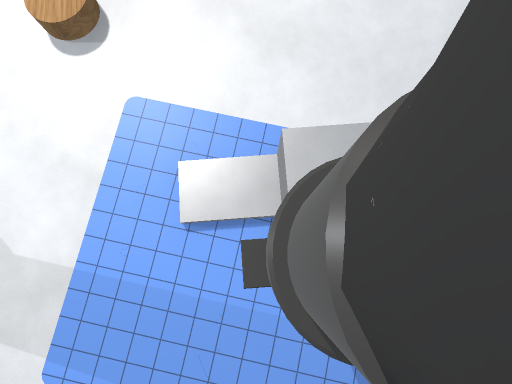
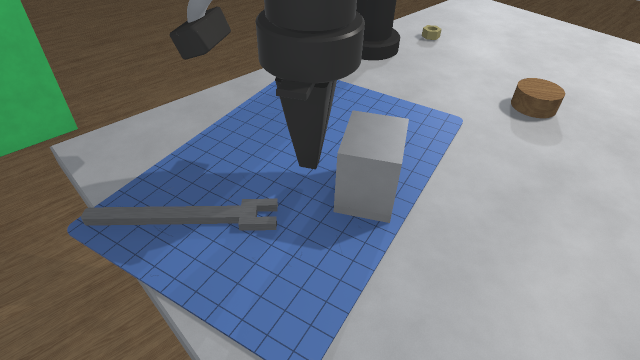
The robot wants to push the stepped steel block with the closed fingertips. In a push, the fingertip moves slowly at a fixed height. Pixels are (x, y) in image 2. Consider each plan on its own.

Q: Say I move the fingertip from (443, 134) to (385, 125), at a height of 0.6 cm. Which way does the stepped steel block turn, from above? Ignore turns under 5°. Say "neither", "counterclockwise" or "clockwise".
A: counterclockwise

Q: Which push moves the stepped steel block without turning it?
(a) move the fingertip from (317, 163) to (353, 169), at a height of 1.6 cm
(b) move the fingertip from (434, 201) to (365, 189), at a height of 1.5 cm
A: (a)

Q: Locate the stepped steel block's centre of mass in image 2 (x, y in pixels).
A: (372, 162)

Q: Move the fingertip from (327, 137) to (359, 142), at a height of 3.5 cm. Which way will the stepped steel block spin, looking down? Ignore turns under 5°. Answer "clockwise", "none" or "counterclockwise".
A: clockwise

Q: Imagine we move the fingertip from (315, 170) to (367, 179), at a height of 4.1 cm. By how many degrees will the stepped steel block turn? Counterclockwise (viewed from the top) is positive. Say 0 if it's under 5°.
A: 26
